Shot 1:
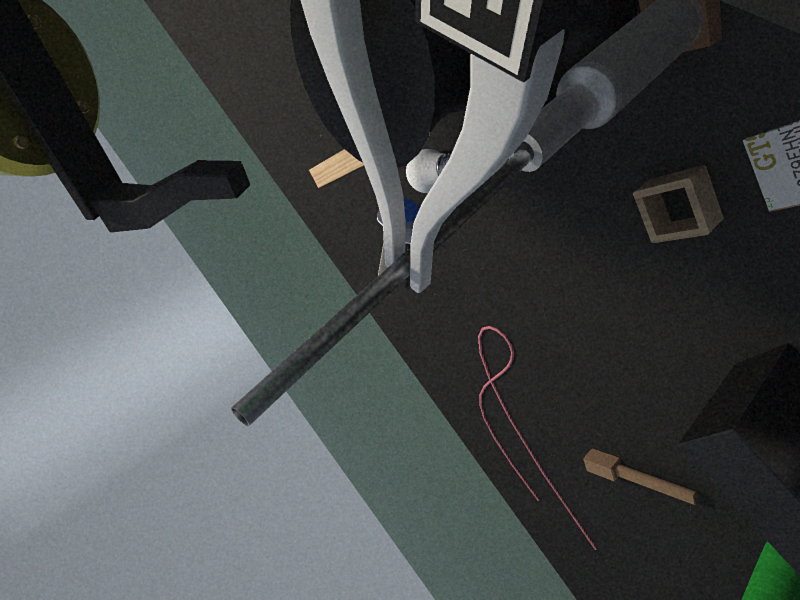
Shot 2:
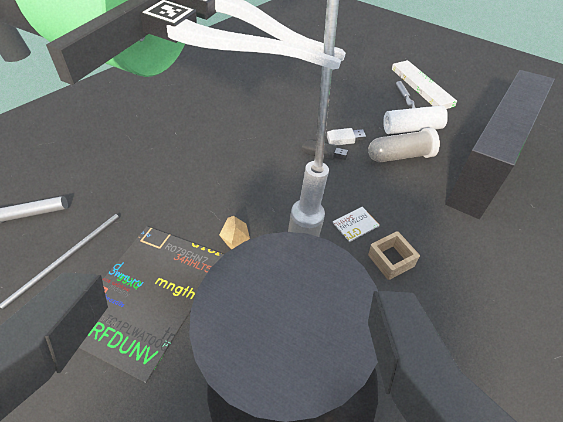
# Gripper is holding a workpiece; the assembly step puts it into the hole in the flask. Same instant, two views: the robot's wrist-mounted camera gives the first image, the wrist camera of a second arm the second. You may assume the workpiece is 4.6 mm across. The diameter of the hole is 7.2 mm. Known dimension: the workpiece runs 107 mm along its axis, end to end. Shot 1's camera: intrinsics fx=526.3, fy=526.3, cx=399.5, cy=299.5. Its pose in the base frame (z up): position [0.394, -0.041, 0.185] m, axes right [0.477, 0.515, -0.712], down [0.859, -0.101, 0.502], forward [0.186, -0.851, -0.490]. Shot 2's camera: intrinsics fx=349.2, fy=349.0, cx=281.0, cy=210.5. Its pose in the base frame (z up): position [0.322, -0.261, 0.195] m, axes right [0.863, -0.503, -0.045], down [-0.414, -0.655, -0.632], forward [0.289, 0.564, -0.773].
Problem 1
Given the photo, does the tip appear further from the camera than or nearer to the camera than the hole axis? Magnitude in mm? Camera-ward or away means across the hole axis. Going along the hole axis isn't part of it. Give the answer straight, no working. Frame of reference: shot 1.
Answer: Nearer, 0.6 mm

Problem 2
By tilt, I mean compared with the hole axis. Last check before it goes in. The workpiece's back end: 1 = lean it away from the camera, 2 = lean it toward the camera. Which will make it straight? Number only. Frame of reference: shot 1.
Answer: 1
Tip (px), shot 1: x=523, y=157
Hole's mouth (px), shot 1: x=523, y=152
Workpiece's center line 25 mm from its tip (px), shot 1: x=478, y=198
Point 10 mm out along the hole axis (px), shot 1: x=503, y=169
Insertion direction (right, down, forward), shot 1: [0.67, -0.61, 0.43]
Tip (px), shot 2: x=318, y=164
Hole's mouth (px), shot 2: x=317, y=168
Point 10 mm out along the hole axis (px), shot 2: x=320, y=154
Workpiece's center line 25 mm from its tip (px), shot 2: x=322, y=122
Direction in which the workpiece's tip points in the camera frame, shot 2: [0.00, 0.74, 0.68]
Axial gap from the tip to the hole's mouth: 1.8 mm
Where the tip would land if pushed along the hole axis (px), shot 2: x=317, y=167
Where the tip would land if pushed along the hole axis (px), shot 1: x=526, y=154

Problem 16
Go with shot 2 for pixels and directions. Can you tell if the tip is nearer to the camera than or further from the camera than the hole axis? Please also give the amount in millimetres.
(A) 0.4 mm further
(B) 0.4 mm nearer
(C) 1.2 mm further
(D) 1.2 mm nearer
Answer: C

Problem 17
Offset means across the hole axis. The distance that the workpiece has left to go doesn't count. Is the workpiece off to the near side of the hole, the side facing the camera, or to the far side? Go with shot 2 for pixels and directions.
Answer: far
